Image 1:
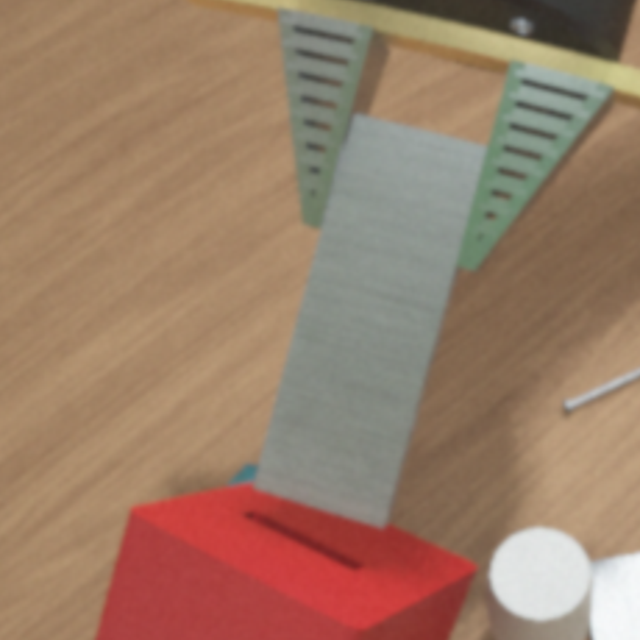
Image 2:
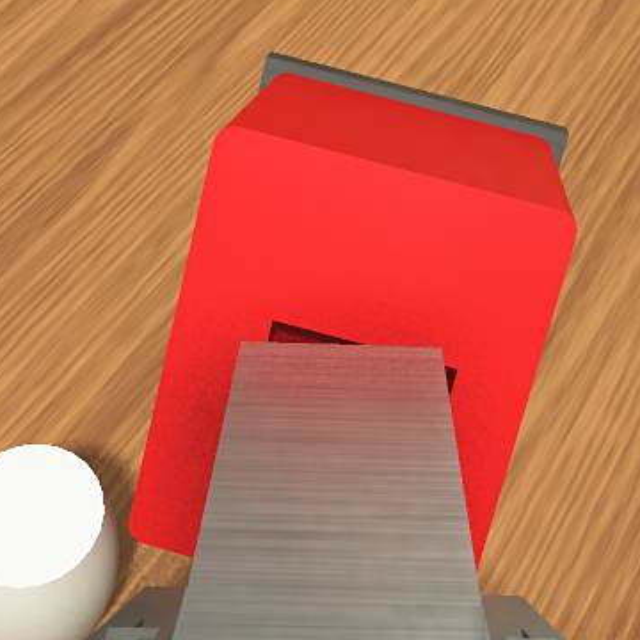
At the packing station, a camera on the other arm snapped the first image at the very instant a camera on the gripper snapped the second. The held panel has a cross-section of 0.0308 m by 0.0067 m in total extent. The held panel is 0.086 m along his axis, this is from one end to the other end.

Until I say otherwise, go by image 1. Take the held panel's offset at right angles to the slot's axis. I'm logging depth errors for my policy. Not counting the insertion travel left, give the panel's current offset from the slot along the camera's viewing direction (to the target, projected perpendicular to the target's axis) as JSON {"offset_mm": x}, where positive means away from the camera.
{"offset_mm": -5}
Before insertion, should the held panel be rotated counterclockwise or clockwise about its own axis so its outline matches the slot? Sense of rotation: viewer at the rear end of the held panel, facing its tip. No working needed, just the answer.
clockwise
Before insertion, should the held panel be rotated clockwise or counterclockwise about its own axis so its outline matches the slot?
clockwise
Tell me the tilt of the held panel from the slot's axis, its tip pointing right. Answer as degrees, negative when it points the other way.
+4
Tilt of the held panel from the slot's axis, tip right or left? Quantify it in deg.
4 degrees right
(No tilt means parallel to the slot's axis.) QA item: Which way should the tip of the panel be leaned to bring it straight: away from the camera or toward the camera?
The tip should be leaned 5° away from the camera.
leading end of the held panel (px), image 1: (320, 506)
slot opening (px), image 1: (303, 539)
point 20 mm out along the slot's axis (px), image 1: (330, 459)
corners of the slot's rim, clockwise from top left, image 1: (240, 514), (255, 510), (367, 565), (354, 571)
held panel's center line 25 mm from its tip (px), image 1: (349, 398)
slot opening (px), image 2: (359, 364)
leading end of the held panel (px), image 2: (340, 363)
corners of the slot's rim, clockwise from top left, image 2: (272, 320), (457, 369), (446, 408), (263, 359)
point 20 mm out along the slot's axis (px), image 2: (347, 418)
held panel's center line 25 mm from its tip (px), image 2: (338, 450)
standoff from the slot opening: 10 mm
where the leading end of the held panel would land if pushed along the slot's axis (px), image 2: (347, 339)
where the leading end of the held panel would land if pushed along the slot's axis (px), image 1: (306, 547)
